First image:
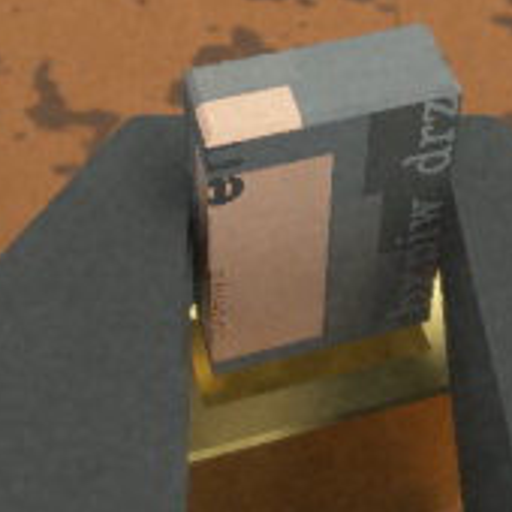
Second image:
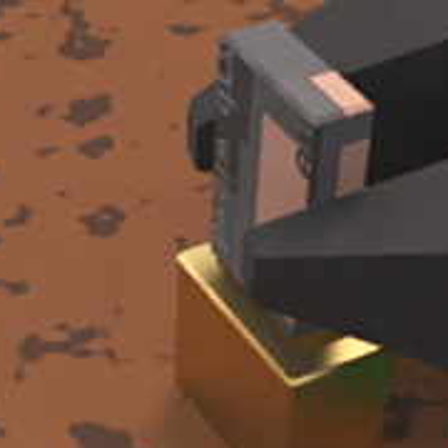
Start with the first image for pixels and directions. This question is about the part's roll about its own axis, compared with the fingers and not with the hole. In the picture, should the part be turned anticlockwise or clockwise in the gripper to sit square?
clockwise

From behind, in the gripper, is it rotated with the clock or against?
against

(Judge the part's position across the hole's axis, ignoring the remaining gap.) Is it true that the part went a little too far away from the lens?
Yes

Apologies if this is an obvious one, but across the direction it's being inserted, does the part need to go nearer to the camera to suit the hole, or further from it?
nearer

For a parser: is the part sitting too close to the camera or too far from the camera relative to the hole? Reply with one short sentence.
It is too far from the camera.
